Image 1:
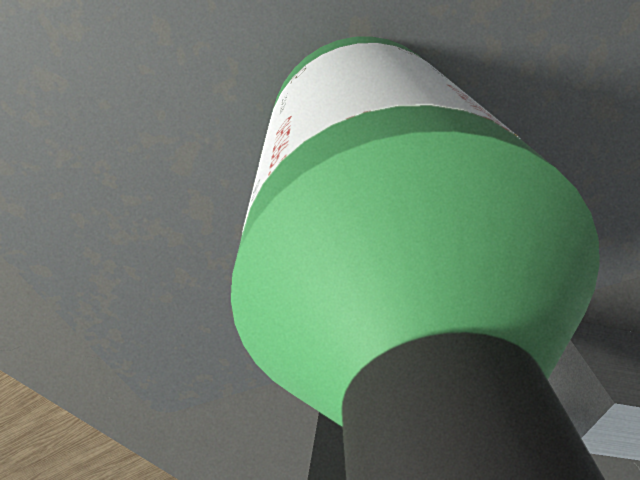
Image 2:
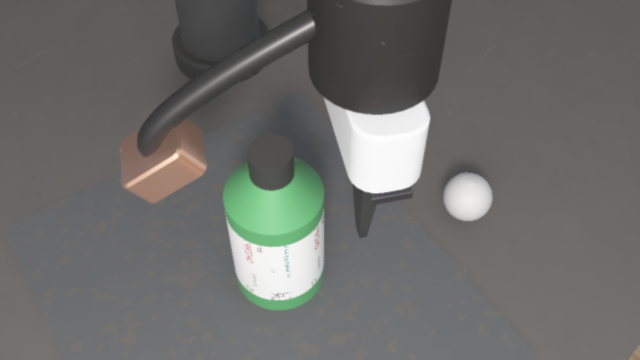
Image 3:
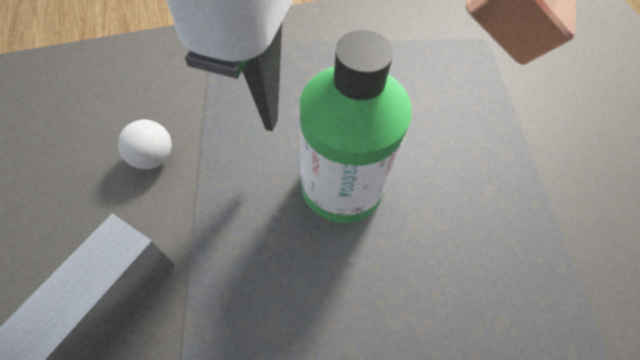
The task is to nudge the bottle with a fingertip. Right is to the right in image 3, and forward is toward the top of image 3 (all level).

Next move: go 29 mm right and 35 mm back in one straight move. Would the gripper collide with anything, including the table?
Yes.
